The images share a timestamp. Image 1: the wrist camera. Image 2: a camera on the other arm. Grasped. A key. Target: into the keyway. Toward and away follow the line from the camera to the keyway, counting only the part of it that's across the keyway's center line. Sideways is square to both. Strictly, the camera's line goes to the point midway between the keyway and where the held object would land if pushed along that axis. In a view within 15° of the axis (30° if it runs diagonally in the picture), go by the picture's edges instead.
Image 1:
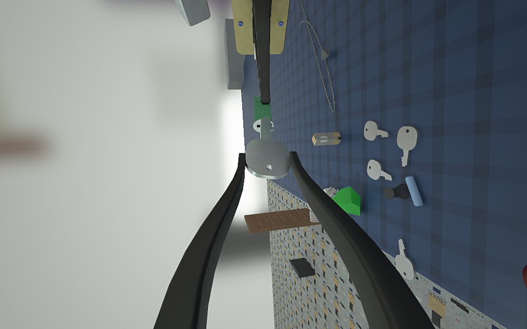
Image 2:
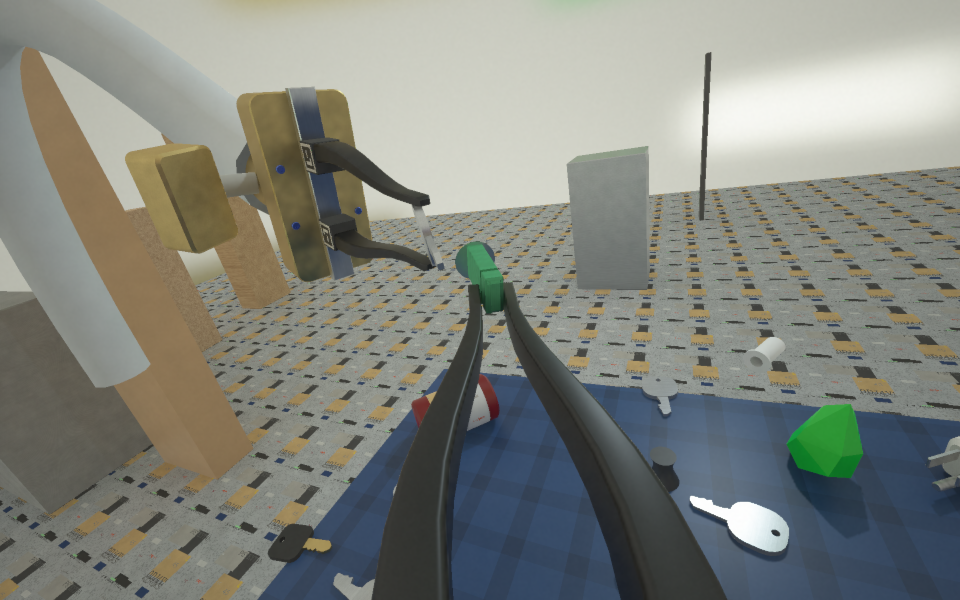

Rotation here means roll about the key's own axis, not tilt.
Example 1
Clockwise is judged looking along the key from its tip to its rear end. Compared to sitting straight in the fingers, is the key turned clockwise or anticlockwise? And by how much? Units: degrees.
Anticlockwise, 10.8 degrees
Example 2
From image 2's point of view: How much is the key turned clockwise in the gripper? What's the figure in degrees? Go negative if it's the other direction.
-10.8
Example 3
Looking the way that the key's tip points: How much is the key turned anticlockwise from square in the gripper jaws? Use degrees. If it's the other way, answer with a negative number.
-10.8
